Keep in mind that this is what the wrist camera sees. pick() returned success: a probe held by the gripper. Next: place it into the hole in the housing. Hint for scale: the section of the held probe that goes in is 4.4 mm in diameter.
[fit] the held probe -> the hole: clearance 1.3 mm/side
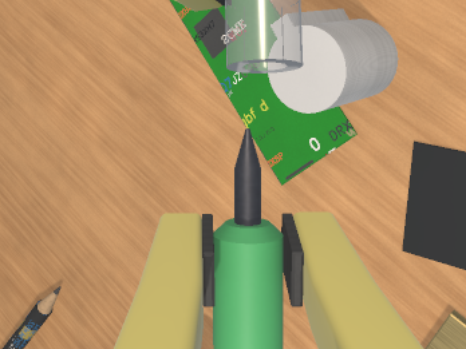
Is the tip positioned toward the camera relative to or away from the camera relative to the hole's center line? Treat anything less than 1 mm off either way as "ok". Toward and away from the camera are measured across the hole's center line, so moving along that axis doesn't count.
toward
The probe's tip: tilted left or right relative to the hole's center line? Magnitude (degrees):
right, 1°
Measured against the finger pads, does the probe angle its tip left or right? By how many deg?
right, 1°
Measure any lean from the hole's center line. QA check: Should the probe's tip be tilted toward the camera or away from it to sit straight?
The tip should be tilted 12° away from the camera.
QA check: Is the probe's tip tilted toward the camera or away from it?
The tip is tilted 12° toward the camera.
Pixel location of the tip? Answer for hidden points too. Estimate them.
(247, 128)
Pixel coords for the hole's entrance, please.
(264, 66)
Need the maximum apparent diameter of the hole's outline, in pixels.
39 px
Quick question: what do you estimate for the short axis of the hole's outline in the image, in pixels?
7 px
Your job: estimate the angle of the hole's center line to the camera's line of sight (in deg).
79°
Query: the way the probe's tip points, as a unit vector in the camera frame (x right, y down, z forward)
[-0.01, -1.00, -0.05]
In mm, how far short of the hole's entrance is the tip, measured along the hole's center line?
12 mm
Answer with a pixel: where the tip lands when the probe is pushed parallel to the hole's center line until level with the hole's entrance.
(246, 56)
